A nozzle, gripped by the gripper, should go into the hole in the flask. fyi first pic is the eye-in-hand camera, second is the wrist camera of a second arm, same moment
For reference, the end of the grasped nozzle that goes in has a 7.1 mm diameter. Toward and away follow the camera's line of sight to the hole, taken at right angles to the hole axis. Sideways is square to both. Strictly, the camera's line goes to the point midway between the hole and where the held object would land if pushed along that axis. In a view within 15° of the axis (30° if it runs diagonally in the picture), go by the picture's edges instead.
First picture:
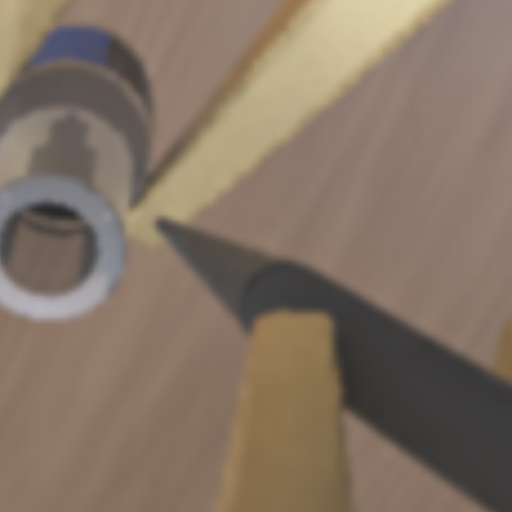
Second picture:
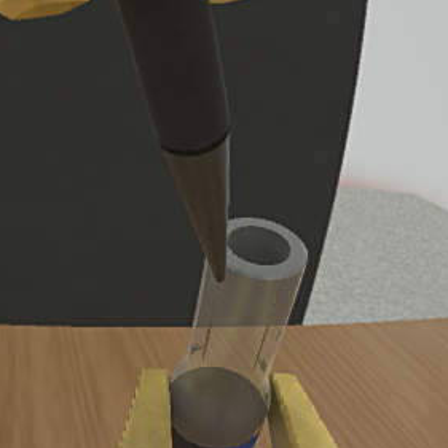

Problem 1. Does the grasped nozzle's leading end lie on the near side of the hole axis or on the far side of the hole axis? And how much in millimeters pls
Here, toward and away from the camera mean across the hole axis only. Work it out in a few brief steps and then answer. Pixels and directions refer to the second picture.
The second picture: tip at (220, 277), hole at (259, 244)
The first picture: tip at (160, 223), hole at (47, 249)
Let g be the gap along the axis, d the offset away from the second picture's camera, and s the offset to the right in the second picture
s ≈ -4.3 mm
In the second picture it looks -5.4 mm out along the axis: 0.82 g + 0.57 d + 0.02 s = -5.4
In the first picture it looks 9.8 mm across the axis (right is positive): -0.66 d - 0.75 s = 9.8
Solving: g = 0.4 mm, d = -10.0 mm
Final answer: Near side, 10.0 mm
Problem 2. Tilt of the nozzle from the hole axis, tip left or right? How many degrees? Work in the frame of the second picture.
Right, 11°
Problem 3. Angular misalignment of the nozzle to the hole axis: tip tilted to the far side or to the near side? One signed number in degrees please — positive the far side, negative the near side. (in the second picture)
18
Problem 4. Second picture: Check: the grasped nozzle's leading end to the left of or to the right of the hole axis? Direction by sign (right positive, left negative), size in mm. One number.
-4.3
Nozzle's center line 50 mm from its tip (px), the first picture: (454, 417)
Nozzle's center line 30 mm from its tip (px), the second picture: (184, 89)
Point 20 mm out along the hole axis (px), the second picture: (285, 117)
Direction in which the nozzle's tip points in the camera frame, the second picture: [0.29, 0.64, 0.71]
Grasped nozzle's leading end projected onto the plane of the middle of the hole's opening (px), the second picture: (219, 280)
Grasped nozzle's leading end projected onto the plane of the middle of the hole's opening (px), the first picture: (160, 222)
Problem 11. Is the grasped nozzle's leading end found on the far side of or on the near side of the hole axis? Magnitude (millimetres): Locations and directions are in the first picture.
Near side, 3.7 mm
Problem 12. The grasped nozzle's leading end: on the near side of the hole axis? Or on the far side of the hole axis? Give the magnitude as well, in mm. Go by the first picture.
Near side, 3.7 mm
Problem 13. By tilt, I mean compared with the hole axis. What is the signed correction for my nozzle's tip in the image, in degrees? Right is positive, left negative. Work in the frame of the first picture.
21°
